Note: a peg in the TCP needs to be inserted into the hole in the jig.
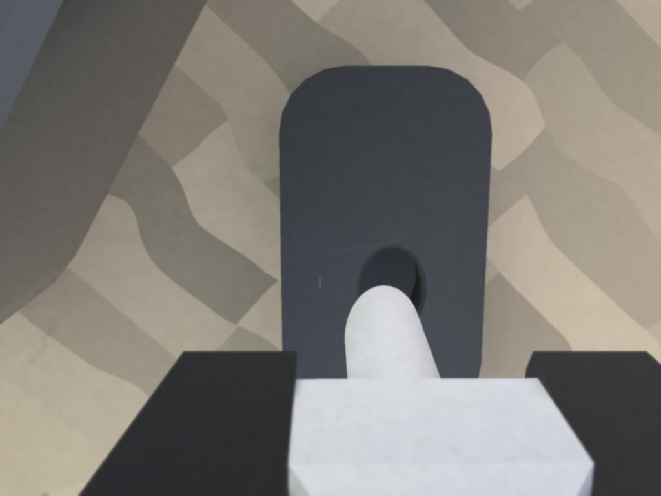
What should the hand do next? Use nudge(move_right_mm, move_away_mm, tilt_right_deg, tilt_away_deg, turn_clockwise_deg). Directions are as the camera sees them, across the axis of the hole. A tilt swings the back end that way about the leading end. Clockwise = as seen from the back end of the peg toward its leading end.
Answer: nudge(1.9, 2.8, 0, -1, 0)
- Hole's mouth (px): [391, 290]
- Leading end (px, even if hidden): [382, 335]
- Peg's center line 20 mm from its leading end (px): [406, 453]
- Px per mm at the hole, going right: 9.0
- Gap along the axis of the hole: 21.2 mm
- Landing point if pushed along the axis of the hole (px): [369, 271]
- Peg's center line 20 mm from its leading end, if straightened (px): [404, 448]
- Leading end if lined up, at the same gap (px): [411, 360]
